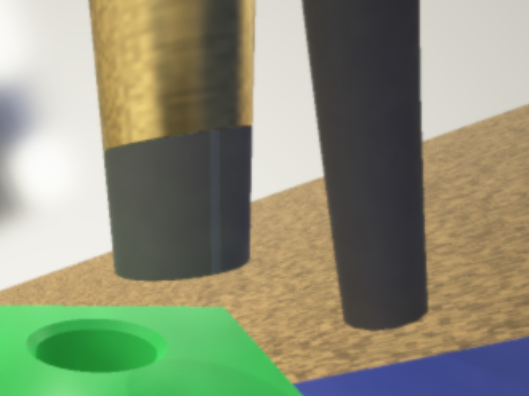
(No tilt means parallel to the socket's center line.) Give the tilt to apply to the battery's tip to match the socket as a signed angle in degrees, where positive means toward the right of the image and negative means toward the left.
-8.1°
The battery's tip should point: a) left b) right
a
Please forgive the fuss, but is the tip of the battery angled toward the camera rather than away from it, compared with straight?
Yes
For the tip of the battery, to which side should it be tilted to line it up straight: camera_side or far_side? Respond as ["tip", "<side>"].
["tip", "far_side"]
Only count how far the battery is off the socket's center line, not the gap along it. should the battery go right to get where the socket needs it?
no
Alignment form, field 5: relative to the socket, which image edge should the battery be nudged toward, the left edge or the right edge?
Left edge
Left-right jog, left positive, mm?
13 mm
